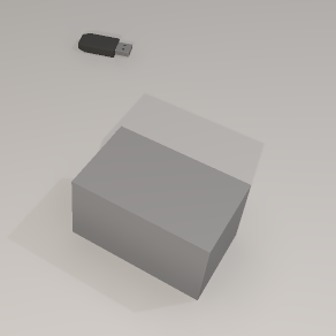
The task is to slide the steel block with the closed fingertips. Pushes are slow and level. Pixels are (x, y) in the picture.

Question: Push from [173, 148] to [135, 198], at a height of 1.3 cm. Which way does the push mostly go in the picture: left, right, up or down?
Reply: down

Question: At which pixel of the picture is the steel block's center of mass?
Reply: [157, 209]

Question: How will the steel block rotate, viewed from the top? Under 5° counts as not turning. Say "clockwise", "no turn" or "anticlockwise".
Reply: anticlockwise
